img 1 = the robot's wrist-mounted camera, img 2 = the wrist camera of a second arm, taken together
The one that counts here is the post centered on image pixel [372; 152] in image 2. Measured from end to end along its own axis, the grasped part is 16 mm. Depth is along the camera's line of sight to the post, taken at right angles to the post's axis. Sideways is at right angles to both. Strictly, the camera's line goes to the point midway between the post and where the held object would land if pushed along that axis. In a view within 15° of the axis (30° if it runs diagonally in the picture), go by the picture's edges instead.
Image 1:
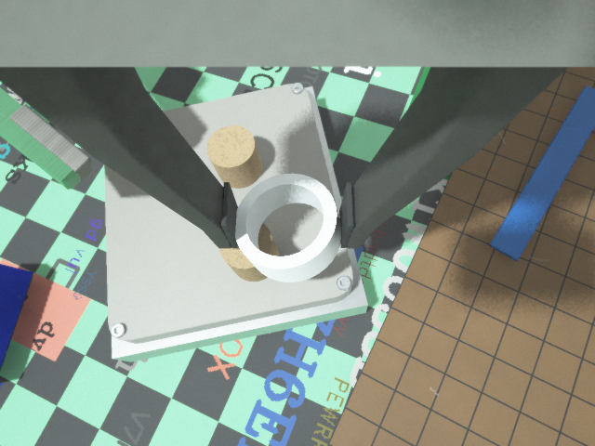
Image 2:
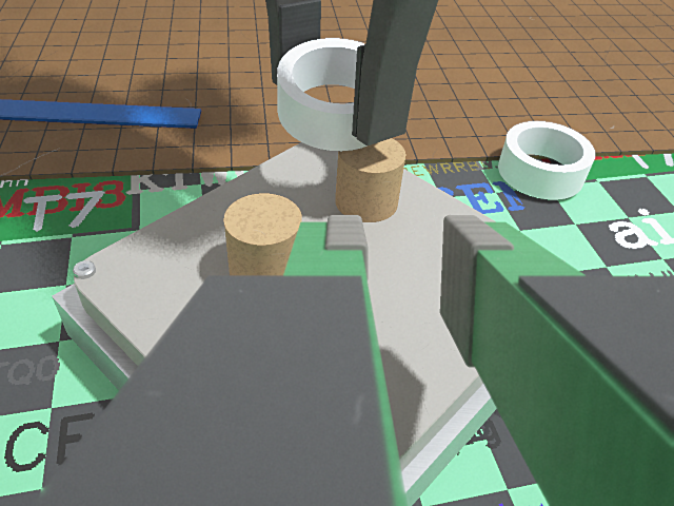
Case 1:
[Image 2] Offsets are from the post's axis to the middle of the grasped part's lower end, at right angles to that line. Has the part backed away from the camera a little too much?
Yes

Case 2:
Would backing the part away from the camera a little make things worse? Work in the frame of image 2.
Yes

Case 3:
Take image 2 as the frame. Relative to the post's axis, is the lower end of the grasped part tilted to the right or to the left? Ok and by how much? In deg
1° left

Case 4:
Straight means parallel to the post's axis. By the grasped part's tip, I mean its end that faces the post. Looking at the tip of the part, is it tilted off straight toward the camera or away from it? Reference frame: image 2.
Away

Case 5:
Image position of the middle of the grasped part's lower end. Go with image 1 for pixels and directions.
[293, 235]

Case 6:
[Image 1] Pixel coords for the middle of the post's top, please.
[245, 242]

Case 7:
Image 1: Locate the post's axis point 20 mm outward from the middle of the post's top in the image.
[235, 226]

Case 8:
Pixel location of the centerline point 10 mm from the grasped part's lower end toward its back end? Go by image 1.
[288, 225]

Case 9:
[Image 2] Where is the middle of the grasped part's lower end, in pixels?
[335, 111]

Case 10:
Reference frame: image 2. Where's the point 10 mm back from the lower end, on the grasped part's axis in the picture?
[336, 89]

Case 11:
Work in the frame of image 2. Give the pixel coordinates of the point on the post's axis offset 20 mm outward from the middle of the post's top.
[377, 101]

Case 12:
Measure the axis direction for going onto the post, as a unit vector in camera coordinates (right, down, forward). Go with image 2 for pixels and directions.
[-0.05, 0.71, 0.70]

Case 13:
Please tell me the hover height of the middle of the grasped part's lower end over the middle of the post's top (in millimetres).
5

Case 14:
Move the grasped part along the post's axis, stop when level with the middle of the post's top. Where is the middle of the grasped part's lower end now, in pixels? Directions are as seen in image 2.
[334, 123]

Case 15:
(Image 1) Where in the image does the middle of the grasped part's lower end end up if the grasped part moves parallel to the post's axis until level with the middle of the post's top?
[294, 239]

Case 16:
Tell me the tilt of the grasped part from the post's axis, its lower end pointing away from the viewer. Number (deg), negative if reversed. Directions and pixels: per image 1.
-6

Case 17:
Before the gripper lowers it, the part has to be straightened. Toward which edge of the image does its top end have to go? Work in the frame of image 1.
Right
